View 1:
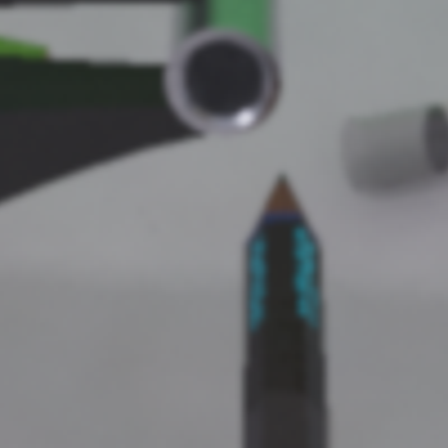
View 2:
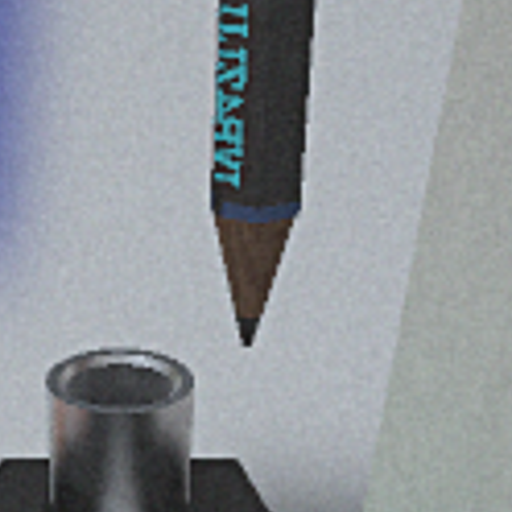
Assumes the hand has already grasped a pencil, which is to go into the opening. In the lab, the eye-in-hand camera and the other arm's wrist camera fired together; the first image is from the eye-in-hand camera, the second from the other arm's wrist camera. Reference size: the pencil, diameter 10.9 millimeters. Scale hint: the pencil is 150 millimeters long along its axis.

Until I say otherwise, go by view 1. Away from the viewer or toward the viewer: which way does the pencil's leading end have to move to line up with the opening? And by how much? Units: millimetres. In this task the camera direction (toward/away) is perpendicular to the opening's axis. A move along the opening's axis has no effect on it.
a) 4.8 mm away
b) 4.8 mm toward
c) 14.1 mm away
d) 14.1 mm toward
d

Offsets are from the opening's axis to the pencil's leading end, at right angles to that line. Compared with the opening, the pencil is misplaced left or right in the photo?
Right

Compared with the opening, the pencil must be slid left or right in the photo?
Left
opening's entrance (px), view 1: (224, 83)
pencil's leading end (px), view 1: (282, 175)
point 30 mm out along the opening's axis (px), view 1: (219, 206)
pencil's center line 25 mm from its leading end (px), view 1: (283, 278)
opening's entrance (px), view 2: (120, 379)
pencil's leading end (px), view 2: (246, 345)
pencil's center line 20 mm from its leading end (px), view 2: (256, 177)
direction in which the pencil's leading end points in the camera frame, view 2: [0.00, 0.89, 0.46]
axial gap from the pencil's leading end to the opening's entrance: 0.7 mm
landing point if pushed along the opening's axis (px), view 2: (246, 350)
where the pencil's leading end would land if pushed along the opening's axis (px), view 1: (282, 172)
